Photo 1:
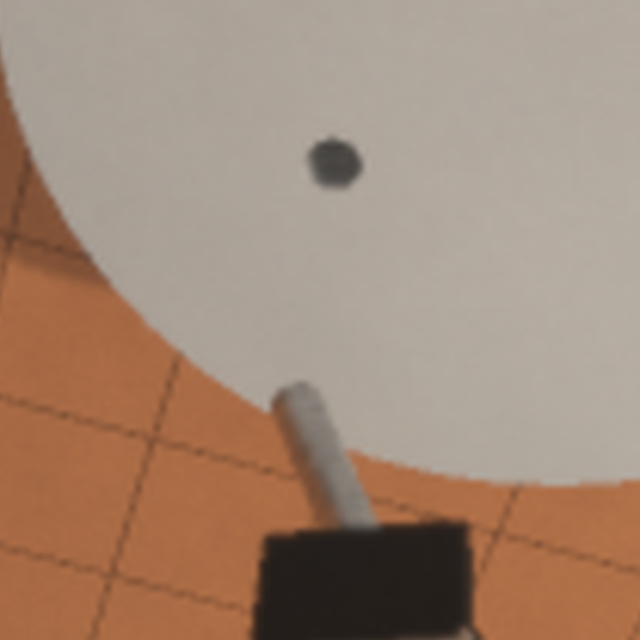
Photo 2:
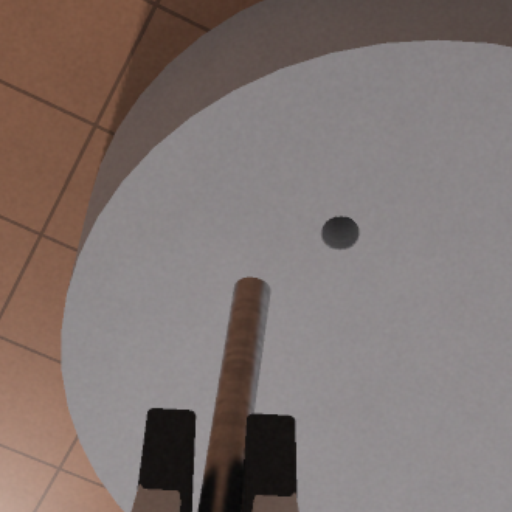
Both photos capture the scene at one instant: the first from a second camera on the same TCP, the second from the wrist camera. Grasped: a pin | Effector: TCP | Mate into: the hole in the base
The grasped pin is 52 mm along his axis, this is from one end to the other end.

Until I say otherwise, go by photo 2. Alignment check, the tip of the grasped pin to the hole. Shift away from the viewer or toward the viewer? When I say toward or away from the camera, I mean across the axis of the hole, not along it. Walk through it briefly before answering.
Photo 2: tip at [252, 289], hole at [340, 233]
Photo 1: tip at [296, 404], hole at [332, 165]
Let g be the gap along the axis, d the offset away from photo 2's camera, and s the offset to the right in photo 2
s ≈ -10.6 mm
In photo 2 it looks 5.4 mm out along the axis: 0.5 g + 0.87 d + 0.05 s = 5.4
In photo 1 it looks 19.1 mm out along the axis: 0.45 g - 0.29 d - 0.84 s = 19.1
Solving: g = 19.7 mm, d = -4.5 mm
=> away

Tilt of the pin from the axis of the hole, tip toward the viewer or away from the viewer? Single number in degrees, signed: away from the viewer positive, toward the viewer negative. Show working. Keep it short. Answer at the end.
If it were straight, the pin would be seen about 32° from end-on
It's seen about 49° from end-on
Its rear end leans 49 - 32 = 17° away from the viewer, so its tip points toward the viewer
=> -17

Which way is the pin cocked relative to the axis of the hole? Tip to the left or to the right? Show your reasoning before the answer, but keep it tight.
Tip at [252, 289]
20 mm back along its center line: [230, 436]
If it were straight, that would be at [249, 396]
The difference has a component of 22.1 px to the left
At about 9.92 px/mm, that's 22.1 / 9.92 = 2.2 mm
Its rear end leans asin(2.2 / 20) = 6° that way, so its tip points to the right
=> right

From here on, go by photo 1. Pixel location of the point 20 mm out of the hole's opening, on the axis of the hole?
[319, 281]

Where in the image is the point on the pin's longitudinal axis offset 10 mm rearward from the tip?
[328, 479]

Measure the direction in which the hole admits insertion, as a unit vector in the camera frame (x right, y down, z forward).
[0.02, -0.54, 0.84]

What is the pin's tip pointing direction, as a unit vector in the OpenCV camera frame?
[-0.28, -0.56, 0.78]

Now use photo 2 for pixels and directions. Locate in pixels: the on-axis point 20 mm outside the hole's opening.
[347, 320]

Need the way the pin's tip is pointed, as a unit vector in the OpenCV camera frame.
[0.12, -0.76, 0.64]

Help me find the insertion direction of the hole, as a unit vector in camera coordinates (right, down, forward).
[0.03, -0.54, 0.84]

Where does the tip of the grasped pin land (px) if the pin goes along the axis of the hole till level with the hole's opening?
[254, 204]

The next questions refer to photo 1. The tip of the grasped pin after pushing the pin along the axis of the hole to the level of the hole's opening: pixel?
[311, 280]

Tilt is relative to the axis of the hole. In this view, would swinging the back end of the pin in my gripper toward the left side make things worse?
No

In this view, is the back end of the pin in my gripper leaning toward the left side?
No
